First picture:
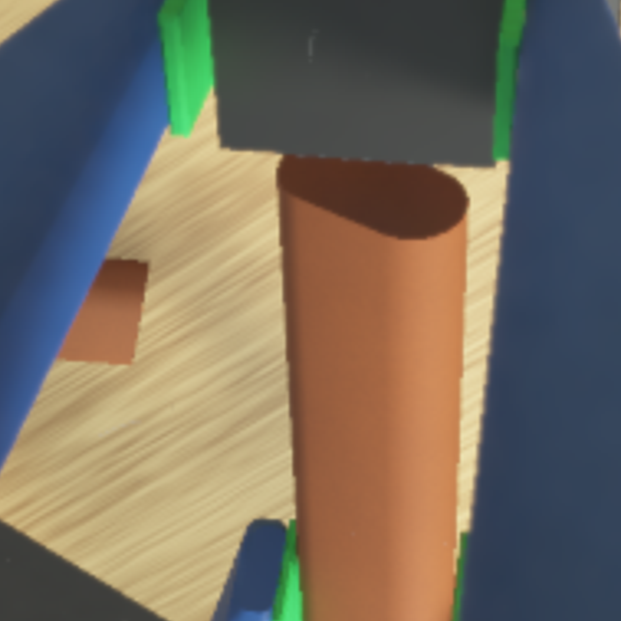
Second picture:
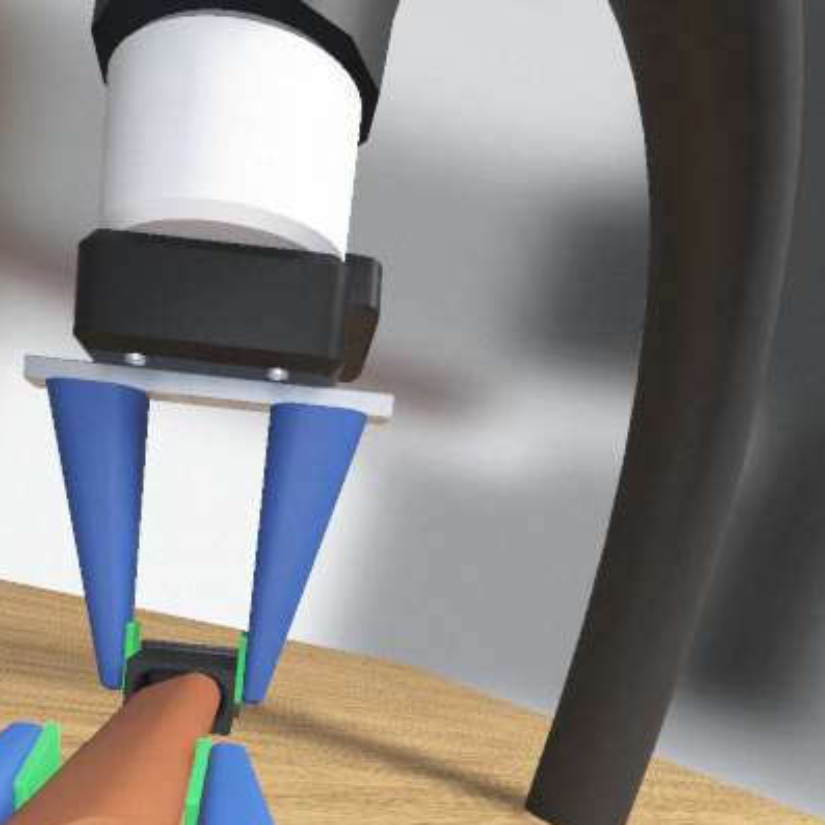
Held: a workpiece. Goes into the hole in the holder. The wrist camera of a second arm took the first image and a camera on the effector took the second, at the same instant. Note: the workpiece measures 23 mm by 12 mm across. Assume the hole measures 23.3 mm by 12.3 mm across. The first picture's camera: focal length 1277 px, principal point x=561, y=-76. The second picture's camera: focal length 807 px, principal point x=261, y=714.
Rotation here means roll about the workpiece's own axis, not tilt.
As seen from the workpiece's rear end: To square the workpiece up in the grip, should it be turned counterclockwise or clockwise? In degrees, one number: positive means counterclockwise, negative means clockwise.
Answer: -24.6
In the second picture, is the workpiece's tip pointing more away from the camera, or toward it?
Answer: Away
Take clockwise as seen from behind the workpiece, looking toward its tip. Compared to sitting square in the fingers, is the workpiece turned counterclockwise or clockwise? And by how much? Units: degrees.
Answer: Counterclockwise, 24.6 degrees
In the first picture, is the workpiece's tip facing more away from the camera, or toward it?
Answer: Toward
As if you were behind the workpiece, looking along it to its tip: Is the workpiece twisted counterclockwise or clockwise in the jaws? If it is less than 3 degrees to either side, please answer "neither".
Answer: Counterclockwise
